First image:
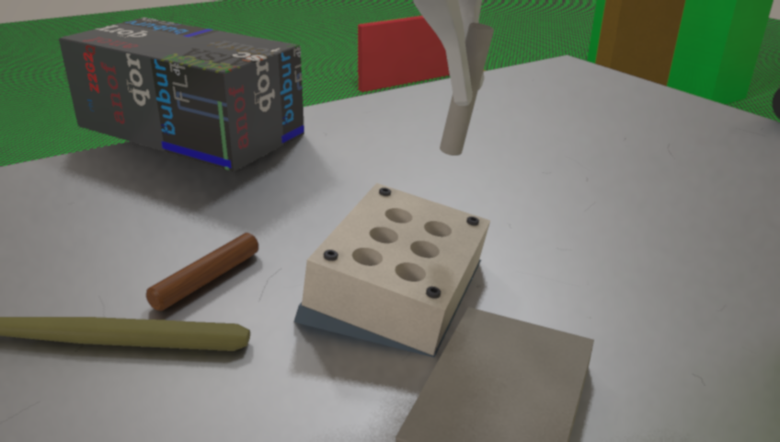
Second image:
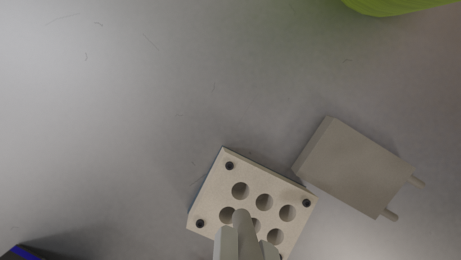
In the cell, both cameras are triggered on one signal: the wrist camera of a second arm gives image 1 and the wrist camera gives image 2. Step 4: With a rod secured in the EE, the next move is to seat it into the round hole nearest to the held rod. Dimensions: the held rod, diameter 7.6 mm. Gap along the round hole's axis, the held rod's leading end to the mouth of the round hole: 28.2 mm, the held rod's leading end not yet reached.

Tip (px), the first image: (450, 151)
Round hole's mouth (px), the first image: (437, 228)
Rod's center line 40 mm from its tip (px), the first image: (480, 30)
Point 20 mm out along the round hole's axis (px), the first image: (449, 178)
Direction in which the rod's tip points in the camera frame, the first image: [-0.18, 0.86, 0.47]
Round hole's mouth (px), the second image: (240, 191)
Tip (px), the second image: (241, 217)
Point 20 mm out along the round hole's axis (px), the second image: (247, 206)
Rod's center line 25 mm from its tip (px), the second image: (248, 253)
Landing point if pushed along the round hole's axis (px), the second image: (233, 192)
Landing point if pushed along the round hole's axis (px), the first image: (433, 222)
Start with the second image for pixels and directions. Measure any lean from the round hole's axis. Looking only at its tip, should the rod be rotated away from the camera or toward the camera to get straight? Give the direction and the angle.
Toward the camera, 3°
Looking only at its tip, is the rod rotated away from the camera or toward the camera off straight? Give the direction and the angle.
Away from the camera, 3°
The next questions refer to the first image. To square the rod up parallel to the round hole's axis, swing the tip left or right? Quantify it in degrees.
Right, 1 degree
